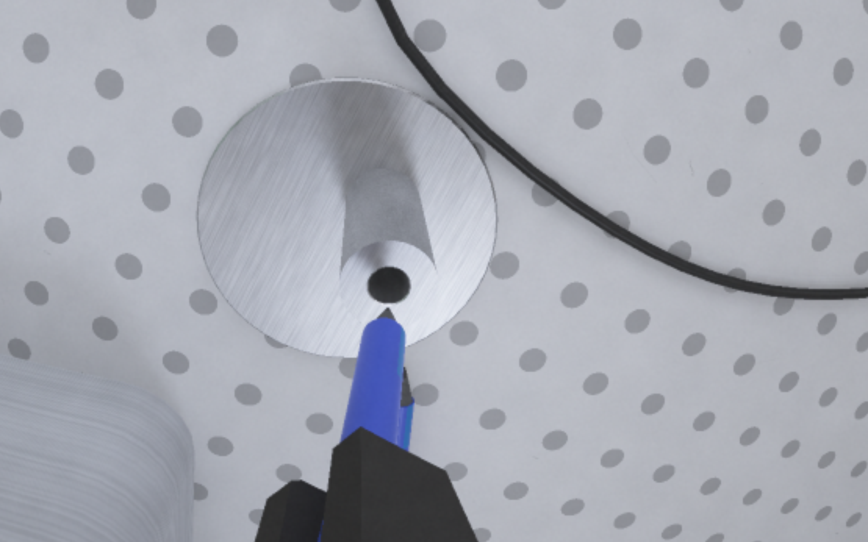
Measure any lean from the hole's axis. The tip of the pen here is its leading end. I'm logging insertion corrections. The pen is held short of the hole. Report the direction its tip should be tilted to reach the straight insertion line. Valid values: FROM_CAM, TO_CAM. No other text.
TO_CAM

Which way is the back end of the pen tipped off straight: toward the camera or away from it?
The back end is tipped toward the camera.

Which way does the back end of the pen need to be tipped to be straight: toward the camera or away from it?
The back end needs to be tipped away from the camera.

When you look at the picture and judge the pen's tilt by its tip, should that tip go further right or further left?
The tip should go further left.

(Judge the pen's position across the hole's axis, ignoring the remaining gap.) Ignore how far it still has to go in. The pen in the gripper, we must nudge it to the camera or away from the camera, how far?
To the camera, 2.0 mm.

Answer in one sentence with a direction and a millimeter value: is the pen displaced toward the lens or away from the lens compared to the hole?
It is displaced 2.0 mm away from the lens.
